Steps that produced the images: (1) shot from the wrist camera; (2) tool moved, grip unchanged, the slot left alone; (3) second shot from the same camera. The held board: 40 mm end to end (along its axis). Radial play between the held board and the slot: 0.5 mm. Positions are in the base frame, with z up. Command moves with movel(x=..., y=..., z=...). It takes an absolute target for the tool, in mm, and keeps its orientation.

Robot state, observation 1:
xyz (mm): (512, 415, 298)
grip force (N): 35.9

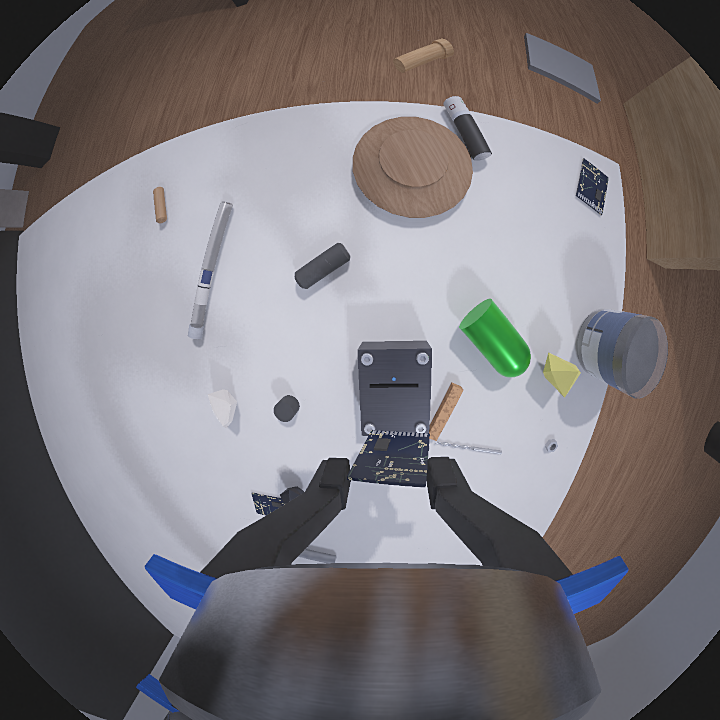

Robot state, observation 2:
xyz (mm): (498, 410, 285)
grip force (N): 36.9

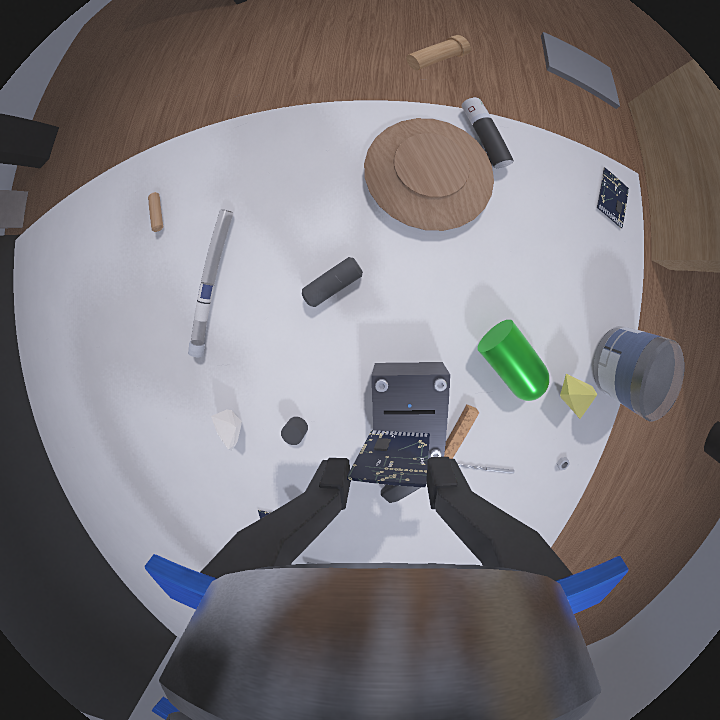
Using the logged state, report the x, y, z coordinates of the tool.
(498, 410, 285)
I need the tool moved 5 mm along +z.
movel(x=498, y=410, z=290)
